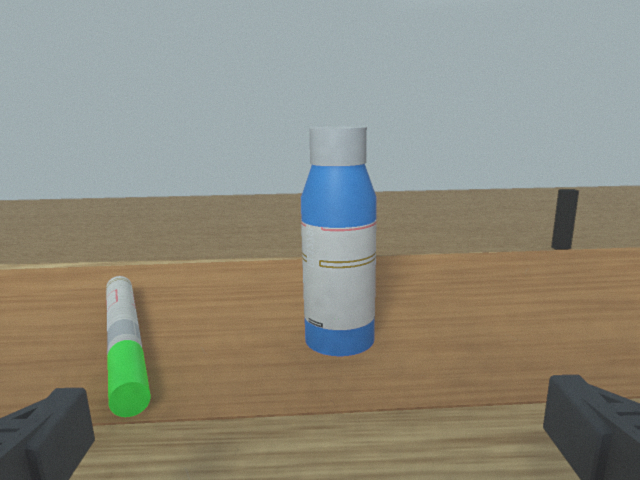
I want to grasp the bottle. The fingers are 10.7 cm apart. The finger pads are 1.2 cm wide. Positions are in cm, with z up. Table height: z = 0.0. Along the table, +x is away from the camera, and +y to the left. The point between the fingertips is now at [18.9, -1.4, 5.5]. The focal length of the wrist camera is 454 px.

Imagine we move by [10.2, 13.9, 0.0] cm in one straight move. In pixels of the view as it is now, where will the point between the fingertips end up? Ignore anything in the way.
[12, 271]

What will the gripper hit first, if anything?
Nothing
